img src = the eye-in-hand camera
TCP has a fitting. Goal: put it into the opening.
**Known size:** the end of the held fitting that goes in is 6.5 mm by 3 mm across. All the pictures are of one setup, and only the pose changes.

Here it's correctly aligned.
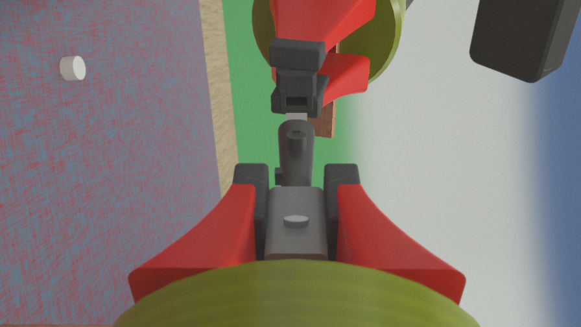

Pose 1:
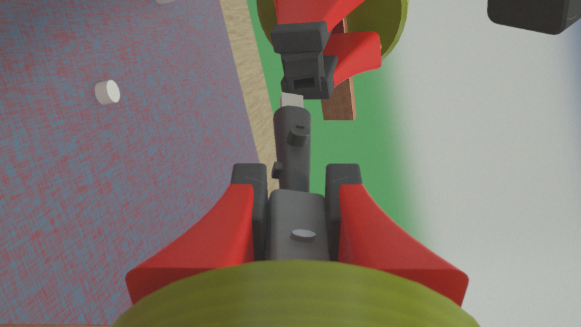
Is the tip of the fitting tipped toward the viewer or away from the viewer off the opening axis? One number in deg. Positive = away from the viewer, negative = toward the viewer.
-11.4

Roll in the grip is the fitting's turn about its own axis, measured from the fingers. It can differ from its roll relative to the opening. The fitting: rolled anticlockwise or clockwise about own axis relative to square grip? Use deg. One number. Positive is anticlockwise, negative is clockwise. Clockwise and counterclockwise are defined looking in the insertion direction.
-13.1

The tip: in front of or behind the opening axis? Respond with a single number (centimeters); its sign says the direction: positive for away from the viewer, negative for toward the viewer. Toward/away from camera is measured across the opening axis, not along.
-0.24

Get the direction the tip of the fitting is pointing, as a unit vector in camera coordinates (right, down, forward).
[-0.02, -0.74, 0.67]

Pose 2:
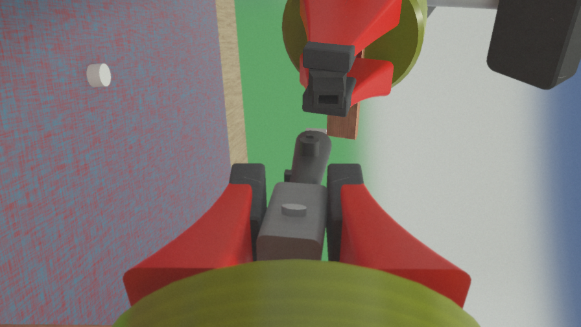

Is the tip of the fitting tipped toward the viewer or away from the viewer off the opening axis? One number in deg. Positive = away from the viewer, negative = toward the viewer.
7.2

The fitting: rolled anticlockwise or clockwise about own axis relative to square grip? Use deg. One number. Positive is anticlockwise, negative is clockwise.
-0.5

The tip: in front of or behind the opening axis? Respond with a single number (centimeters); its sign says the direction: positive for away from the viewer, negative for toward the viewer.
-0.03

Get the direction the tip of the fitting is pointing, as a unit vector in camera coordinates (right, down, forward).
[0.14, -0.47, 0.87]

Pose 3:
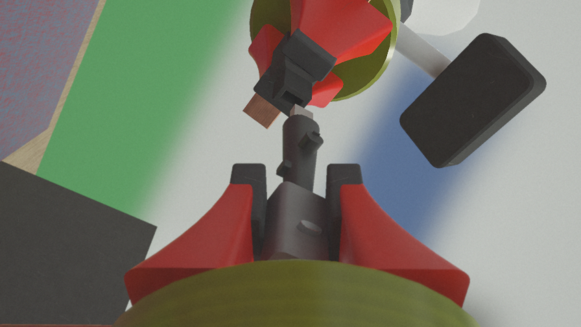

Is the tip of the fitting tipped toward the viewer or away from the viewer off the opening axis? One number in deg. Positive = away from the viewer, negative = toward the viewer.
0.0

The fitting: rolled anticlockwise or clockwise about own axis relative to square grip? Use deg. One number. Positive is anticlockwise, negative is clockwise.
-30.7

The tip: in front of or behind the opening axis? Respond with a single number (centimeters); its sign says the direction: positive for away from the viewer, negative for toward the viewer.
-0.26

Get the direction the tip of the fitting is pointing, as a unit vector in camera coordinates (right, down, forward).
[0.05, -0.63, 0.77]
